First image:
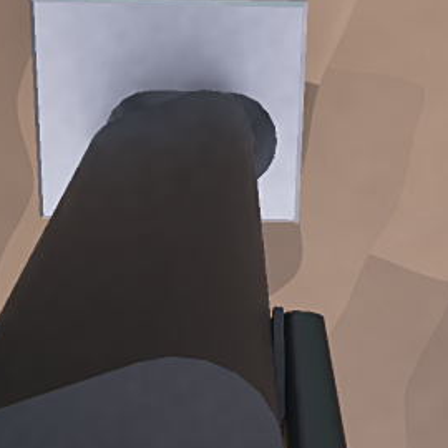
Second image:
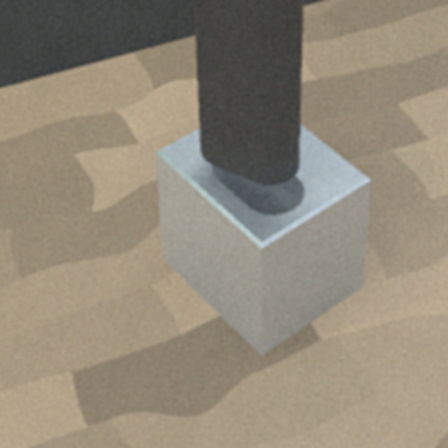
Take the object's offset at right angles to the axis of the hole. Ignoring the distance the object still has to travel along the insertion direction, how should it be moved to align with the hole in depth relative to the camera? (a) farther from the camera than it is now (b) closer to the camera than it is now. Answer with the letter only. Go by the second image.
b
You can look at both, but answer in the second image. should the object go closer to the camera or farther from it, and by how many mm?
closer to the camera, 3.2 mm
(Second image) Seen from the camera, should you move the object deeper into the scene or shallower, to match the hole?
Shallower
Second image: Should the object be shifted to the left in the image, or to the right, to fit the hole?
It should be shifted to the right.
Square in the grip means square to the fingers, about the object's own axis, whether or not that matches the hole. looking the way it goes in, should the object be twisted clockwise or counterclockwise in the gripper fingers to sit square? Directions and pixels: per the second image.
clockwise
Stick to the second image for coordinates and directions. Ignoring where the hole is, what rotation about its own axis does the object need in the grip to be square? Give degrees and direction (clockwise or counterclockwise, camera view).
21.0° clockwise
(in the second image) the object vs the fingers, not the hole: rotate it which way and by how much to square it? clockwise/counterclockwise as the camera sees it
clockwise, 21.0°
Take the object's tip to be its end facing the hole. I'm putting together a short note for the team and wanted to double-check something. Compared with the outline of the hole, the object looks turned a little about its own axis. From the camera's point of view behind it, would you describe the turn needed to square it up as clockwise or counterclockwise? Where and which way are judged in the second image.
Clockwise
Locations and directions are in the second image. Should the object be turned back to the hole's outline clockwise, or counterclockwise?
clockwise
